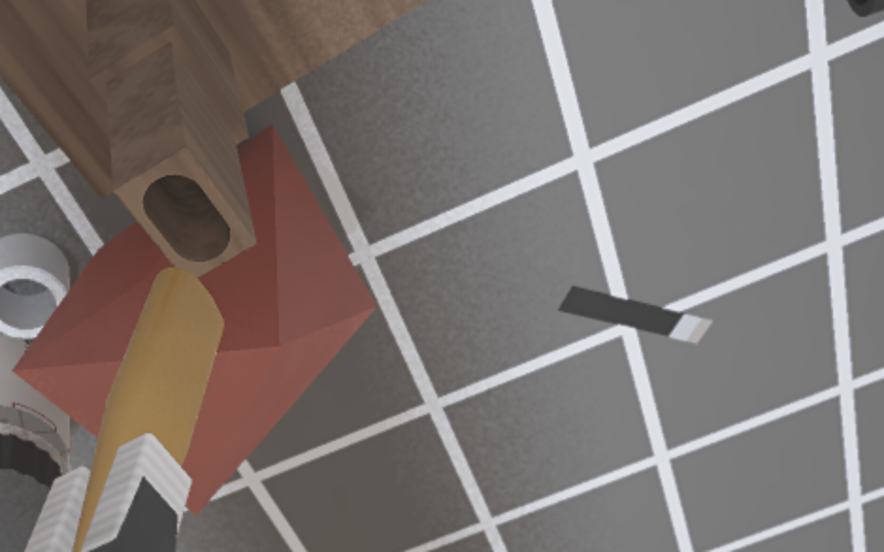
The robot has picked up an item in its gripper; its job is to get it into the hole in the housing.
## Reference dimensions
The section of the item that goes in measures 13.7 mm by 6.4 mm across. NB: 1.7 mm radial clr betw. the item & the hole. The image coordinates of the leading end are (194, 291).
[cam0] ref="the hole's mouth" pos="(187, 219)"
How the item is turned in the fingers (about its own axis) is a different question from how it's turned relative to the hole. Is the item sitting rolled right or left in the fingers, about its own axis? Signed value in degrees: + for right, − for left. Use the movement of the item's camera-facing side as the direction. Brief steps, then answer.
Across its leading end, its midline runs from (178, 271) to (209, 311)
Square in the fingers, that would run from (178, 271) to (209, 311)
So it's rolled about 0°
So: 0
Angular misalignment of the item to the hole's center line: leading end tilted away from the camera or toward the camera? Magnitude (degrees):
Away, 7 degrees
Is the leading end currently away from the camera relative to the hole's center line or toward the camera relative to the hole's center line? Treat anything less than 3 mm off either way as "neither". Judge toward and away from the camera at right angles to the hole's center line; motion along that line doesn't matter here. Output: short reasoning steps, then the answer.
Leading end at (194, 291), hole at (187, 219)
Gap along the axis ≈ 10.4 mm
Pushed straight in, it lands at (188, 253)
Its miss has a component of 33.7 px away from the camera
Scale that way ≈ 5.4 px/mm
Offset = 33.7 / 5.4 = 6.2 mm
So: Away
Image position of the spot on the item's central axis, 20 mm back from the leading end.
(169, 361)
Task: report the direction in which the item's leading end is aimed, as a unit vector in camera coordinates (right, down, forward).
[0.10, -0.64, 0.76]
